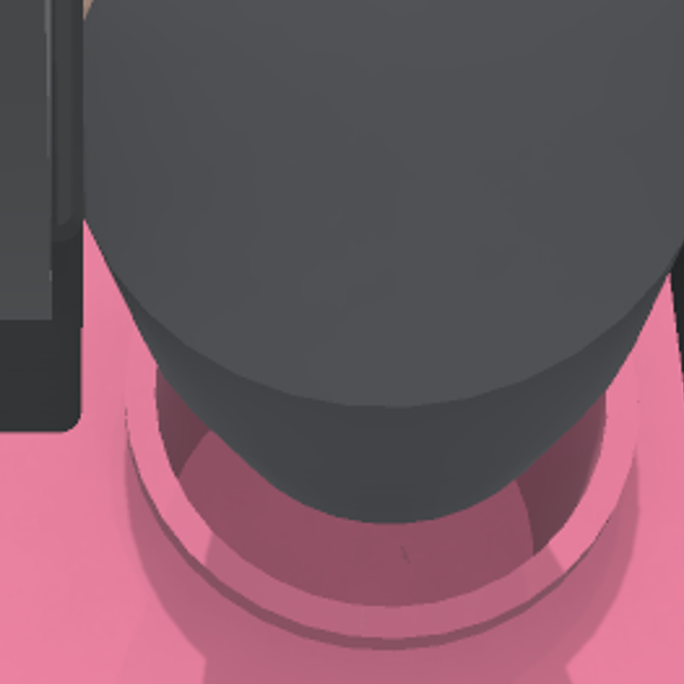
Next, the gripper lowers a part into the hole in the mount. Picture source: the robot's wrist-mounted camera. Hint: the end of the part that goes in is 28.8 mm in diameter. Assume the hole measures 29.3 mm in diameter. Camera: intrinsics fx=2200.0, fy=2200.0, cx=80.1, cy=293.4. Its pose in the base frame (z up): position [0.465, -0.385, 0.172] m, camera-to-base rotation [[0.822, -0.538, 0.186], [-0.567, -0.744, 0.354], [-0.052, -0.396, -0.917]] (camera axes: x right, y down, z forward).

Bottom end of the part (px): [387, 342]
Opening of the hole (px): [379, 388]
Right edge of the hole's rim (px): [604, 434]
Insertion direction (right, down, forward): [0.05, 0.40, 0.92]
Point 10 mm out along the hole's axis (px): [391, 330]
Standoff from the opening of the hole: 7.9 mm
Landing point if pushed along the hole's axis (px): [378, 388]
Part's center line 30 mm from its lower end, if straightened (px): [433, 114]

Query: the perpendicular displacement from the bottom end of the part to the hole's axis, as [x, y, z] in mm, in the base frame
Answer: [0.1, 0.0, 0.0]

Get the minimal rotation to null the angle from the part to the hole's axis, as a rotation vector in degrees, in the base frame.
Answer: [0, 5, 0]

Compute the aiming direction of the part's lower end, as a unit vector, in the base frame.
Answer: [0.09, -0.01, -1.00]

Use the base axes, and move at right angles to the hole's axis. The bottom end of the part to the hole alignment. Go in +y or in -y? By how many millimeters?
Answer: 0.0 mm

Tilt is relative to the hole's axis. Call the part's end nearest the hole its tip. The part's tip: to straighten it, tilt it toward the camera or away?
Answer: Toward, by 4°.

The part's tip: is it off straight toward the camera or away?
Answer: Away, by 4°.

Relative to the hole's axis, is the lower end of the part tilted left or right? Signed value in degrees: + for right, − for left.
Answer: 4
